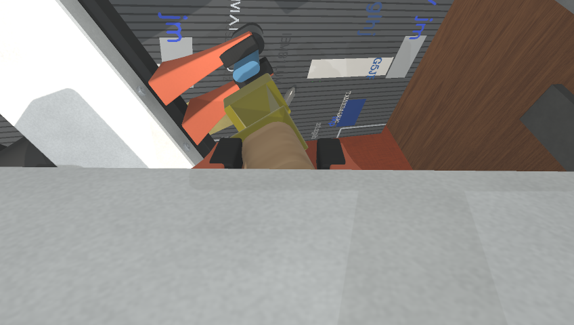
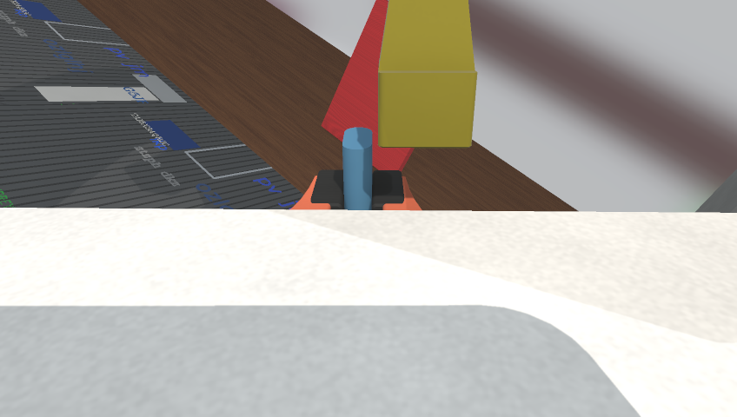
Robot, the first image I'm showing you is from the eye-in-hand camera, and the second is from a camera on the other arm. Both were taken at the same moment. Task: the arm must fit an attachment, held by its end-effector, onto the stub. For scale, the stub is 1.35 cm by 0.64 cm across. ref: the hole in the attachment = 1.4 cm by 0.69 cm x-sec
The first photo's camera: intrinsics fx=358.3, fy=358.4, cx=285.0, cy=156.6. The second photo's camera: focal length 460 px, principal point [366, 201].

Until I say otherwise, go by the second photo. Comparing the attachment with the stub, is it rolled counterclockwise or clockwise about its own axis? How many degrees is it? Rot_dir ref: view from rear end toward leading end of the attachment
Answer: 0 degrees
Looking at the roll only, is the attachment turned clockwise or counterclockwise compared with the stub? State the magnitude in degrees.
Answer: 0 degrees
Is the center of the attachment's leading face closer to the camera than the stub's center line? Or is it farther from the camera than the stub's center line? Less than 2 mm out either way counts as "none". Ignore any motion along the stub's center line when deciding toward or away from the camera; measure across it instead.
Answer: closer
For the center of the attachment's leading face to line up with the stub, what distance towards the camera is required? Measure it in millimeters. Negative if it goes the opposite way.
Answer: -3
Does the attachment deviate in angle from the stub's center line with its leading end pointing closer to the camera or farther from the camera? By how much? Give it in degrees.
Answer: 7 degrees closer
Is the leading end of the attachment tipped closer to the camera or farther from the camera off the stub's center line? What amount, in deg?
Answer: 7 degrees closer
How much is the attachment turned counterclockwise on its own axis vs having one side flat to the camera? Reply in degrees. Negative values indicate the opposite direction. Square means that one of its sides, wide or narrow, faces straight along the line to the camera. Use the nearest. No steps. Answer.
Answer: 5
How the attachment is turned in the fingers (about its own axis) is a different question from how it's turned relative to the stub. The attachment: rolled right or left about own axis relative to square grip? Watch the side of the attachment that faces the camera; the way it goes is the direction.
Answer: right
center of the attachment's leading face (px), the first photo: [254, 101]
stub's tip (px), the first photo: [246, 71]
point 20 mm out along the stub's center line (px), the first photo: [246, 85]
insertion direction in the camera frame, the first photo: [-0.09, -0.50, 0.86]
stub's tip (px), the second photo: [357, 137]
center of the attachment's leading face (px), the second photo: [420, 132]
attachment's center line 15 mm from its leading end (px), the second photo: [422, 58]
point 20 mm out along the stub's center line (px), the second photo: [356, 44]
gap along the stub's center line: 3 mm
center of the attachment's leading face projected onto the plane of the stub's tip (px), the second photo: [419, 144]
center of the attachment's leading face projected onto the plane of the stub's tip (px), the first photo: [254, 99]
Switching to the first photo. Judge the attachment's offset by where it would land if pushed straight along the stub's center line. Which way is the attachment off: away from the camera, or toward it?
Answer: away
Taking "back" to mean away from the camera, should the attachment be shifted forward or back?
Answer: forward
